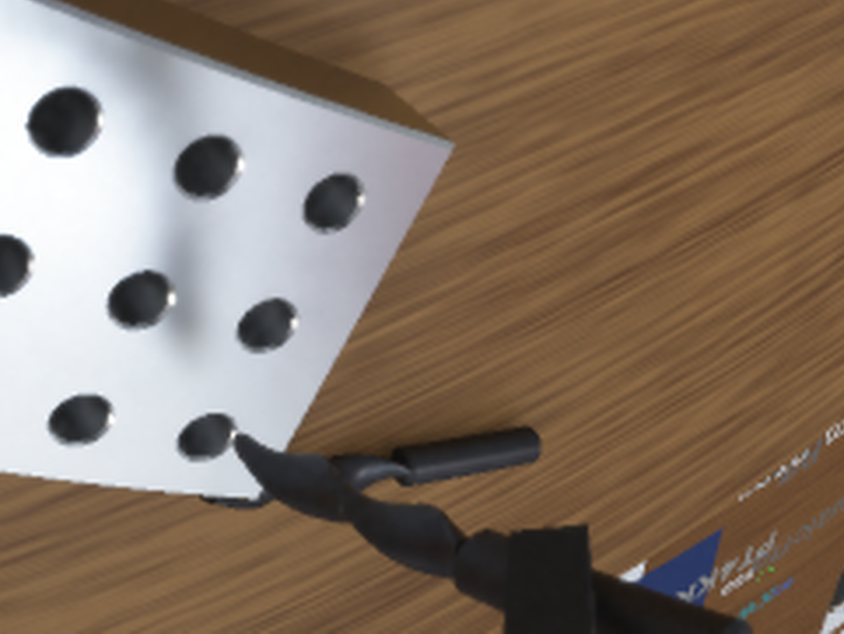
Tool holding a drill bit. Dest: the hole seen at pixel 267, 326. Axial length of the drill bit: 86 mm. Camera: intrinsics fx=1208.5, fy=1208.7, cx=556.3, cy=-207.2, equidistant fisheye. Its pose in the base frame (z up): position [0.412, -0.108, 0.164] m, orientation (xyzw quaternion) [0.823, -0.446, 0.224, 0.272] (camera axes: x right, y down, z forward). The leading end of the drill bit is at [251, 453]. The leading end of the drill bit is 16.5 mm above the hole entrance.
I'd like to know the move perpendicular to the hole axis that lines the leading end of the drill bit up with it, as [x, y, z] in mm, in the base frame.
[14.2, -4.5, 0.0]

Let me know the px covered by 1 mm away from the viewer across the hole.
4.3

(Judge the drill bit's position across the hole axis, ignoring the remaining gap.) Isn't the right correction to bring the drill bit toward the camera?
Yes

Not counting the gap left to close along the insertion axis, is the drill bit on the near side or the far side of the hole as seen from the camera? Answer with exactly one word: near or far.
far

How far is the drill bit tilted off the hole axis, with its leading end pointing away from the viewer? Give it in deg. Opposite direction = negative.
12.4

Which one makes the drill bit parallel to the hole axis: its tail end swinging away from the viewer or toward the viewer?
Away

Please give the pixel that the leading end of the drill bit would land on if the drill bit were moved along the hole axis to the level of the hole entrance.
[206, 388]

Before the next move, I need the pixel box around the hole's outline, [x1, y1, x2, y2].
[239, 301, 295, 350]

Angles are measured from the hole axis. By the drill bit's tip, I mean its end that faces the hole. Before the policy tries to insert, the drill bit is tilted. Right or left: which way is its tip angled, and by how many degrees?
Left, 18.3 degrees

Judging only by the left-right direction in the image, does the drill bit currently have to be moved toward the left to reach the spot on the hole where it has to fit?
No

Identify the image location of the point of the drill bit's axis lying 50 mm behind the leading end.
[490, 567]

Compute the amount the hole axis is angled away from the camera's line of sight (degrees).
46.0°

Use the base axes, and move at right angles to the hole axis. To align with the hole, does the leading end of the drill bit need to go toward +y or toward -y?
-y

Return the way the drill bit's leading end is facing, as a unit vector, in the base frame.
[-0.37, 0.00, -0.93]
